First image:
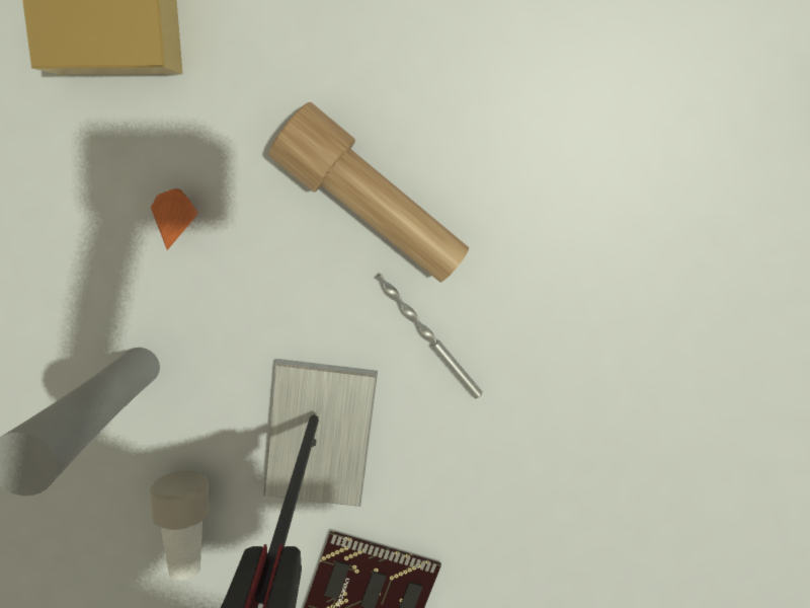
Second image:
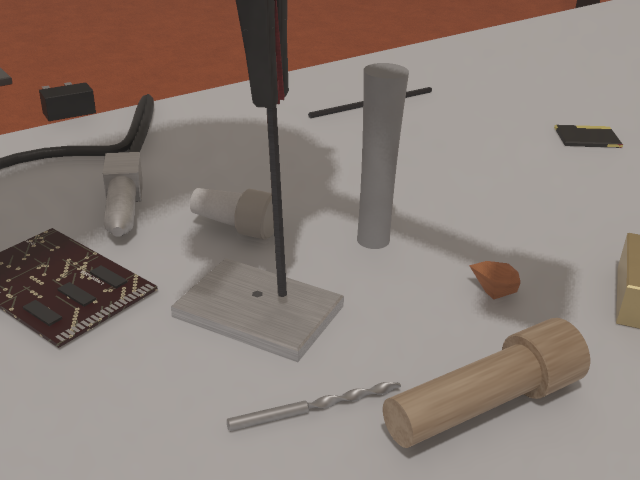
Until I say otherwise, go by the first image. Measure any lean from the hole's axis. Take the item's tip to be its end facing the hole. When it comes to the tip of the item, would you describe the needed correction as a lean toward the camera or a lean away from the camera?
Away

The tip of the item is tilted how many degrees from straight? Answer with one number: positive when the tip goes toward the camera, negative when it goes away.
+3°

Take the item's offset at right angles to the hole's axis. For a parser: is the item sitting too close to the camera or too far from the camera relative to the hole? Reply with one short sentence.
It is too close to the camera.

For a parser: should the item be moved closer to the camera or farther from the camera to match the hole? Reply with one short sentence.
It should be moved farther from the camera.
